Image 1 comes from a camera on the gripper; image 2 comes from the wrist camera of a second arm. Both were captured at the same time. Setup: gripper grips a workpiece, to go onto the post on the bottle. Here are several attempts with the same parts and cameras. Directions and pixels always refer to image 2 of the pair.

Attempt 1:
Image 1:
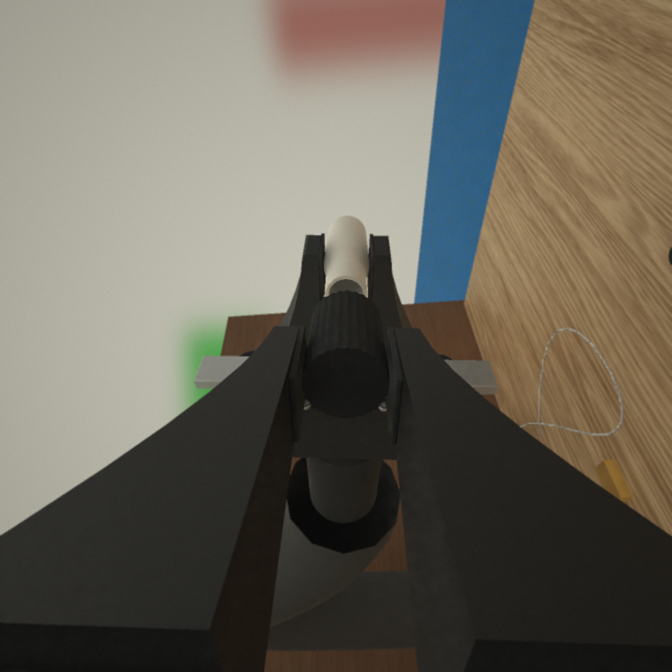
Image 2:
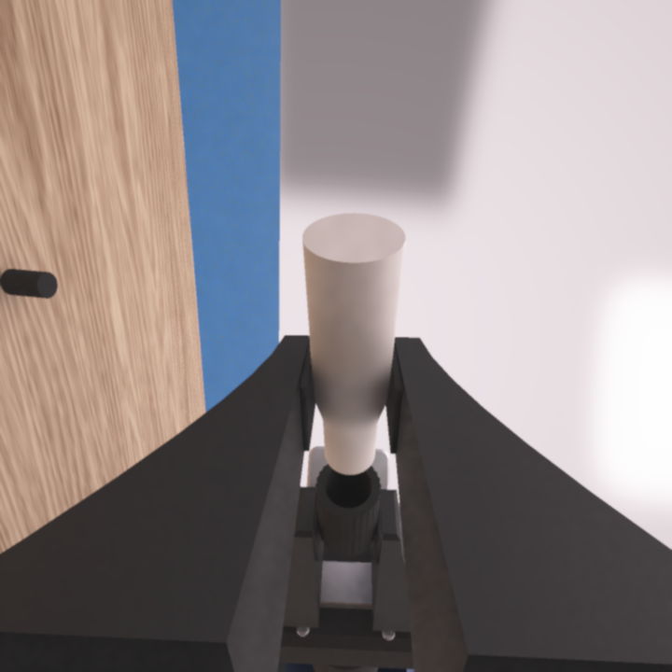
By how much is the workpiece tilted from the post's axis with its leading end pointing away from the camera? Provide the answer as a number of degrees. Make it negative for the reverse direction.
0

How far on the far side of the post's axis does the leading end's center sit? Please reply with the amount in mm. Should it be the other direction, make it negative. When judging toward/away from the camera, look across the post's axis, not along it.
0.0

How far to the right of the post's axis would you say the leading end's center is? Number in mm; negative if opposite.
-0.2

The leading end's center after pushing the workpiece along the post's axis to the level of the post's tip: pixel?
(348, 452)

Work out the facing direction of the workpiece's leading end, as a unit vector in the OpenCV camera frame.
[-0.01, -0.75, -0.66]

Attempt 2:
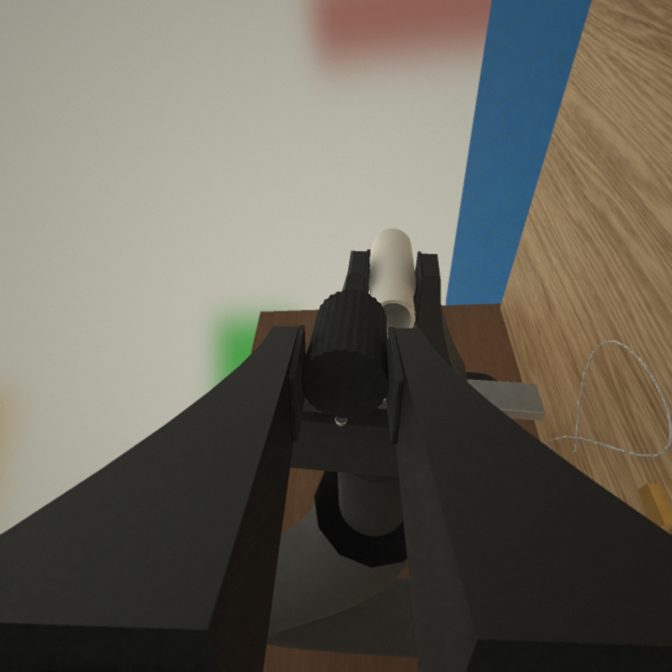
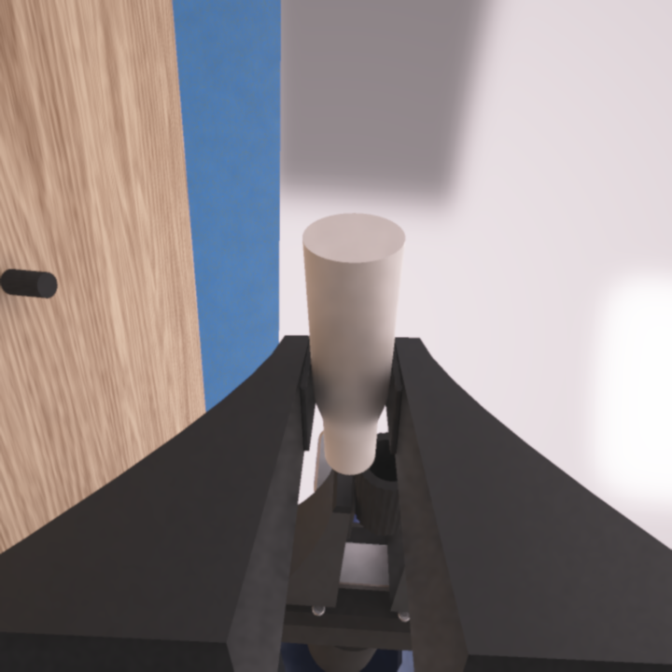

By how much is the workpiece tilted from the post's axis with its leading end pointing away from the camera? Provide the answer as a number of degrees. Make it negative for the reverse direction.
+1

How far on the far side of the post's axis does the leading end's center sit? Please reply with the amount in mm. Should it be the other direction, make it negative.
+5.4

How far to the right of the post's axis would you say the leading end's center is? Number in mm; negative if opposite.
+10.9

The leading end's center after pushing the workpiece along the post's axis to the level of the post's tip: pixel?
(392, 439)

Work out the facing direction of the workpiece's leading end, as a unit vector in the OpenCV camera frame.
[0.01, -0.76, -0.65]

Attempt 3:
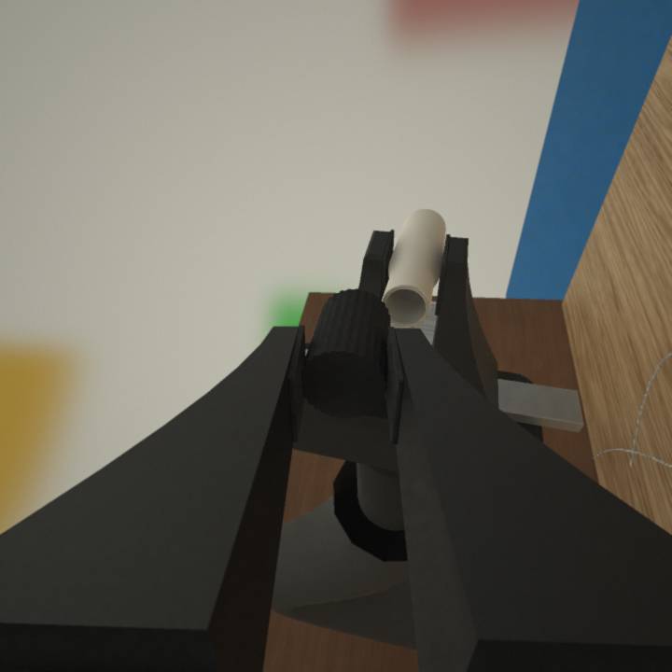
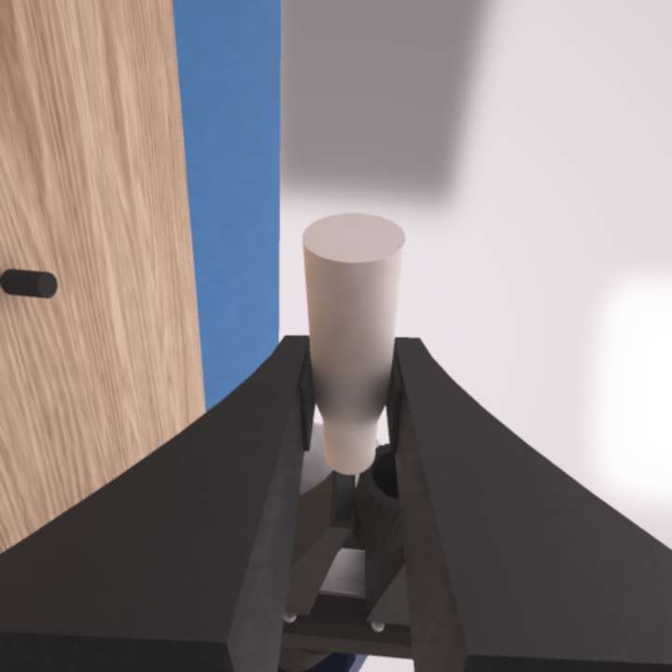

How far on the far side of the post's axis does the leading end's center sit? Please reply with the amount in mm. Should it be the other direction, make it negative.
-1.8

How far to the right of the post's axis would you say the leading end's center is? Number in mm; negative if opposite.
+12.8

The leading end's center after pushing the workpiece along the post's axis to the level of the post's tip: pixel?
(399, 464)

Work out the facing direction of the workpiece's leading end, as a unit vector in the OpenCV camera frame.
[0.10, -0.74, -0.67]

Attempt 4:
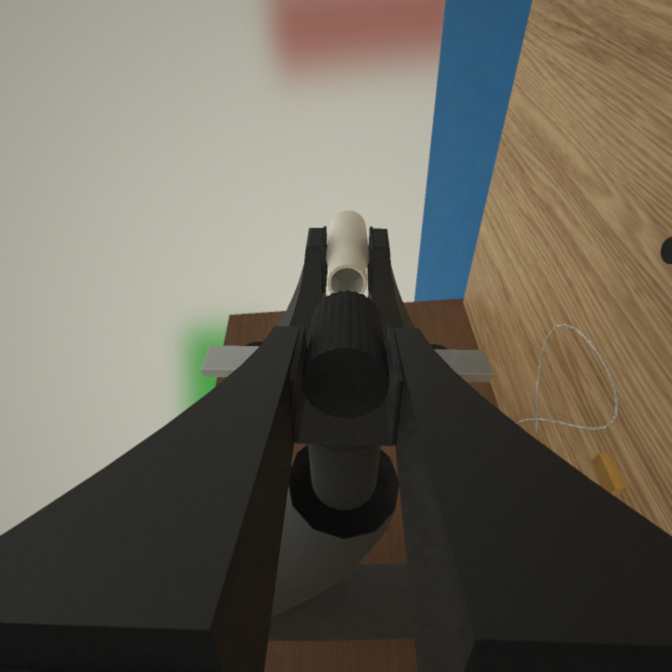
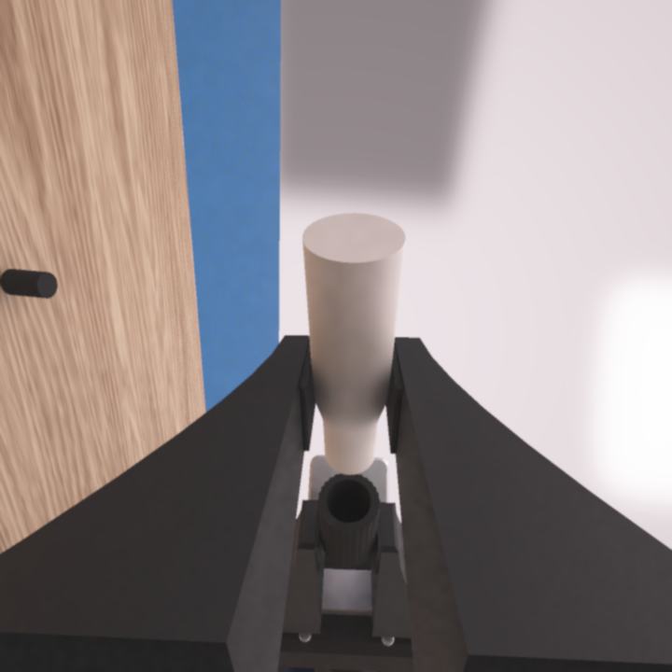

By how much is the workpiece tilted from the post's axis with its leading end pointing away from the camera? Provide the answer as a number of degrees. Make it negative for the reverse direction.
0

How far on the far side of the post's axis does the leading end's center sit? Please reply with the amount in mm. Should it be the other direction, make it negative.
0.0

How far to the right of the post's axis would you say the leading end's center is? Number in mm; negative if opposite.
0.0

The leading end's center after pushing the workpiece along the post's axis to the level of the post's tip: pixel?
(349, 452)

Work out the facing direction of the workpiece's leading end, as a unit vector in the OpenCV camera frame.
[-0.01, -0.75, -0.66]

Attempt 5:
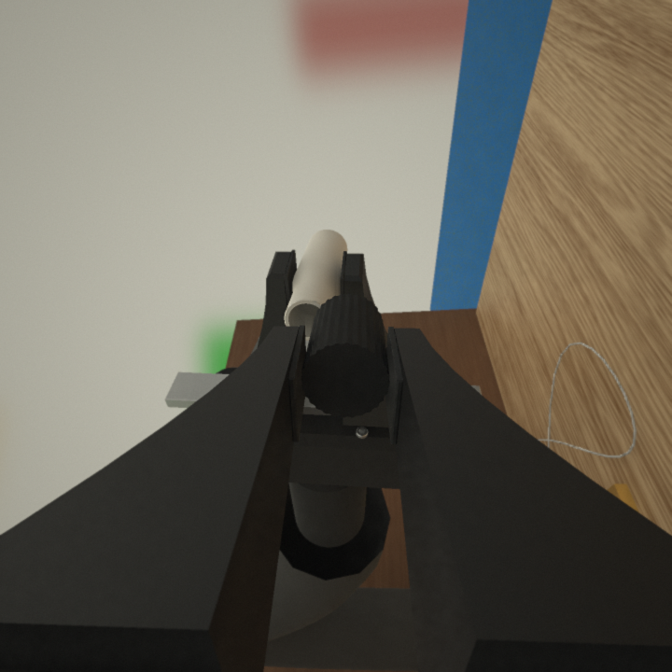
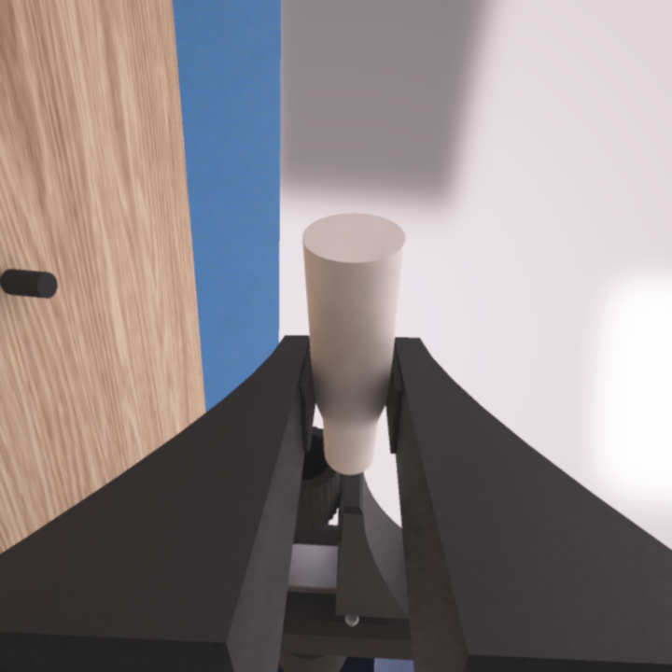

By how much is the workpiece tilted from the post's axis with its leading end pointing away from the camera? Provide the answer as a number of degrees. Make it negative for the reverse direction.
-3

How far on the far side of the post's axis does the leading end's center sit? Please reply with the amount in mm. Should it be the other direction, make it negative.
+1.8

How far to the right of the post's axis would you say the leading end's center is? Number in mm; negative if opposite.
-11.5

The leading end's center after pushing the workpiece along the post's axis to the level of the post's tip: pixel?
(305, 448)

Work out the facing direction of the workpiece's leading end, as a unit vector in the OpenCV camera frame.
[0.01, -0.71, -0.71]

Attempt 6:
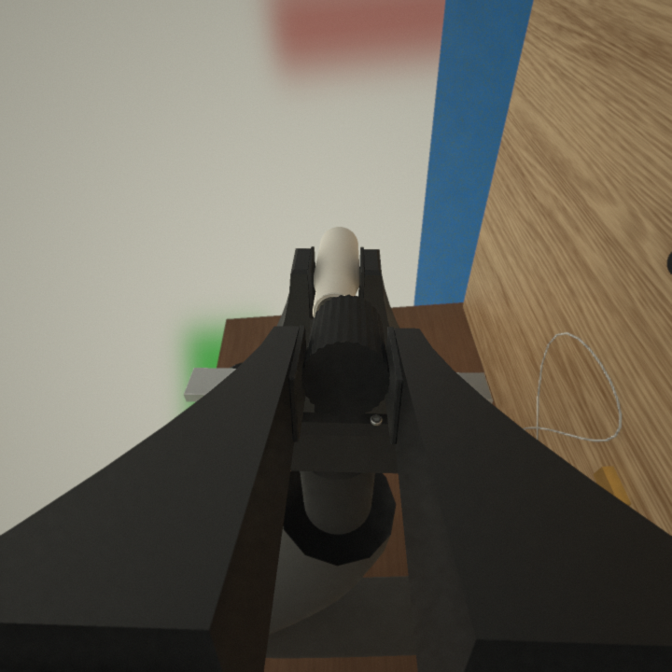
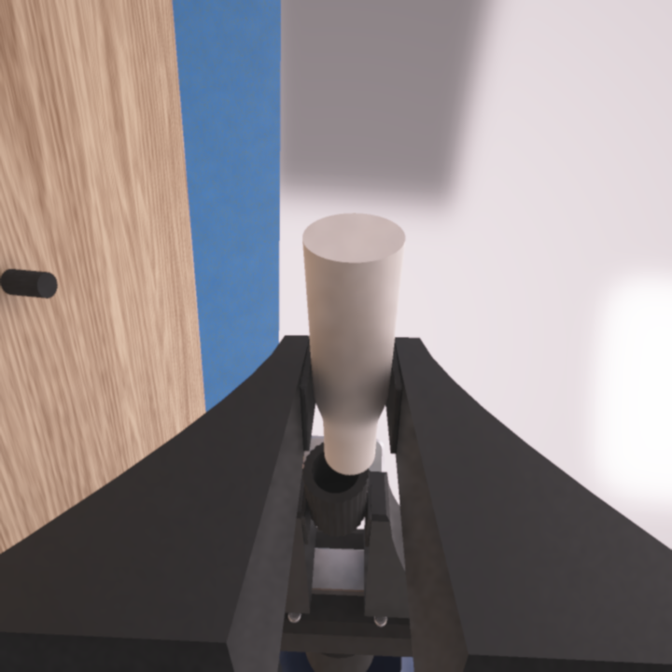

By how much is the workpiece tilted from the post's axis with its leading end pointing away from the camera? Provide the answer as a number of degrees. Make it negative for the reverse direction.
-5

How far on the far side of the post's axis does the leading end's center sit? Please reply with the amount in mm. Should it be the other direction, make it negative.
+1.8

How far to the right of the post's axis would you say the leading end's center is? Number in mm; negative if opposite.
-3.8

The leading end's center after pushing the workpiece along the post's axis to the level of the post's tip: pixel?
(335, 446)

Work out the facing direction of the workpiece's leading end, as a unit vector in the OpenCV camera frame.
[-0.02, -0.69, -0.73]
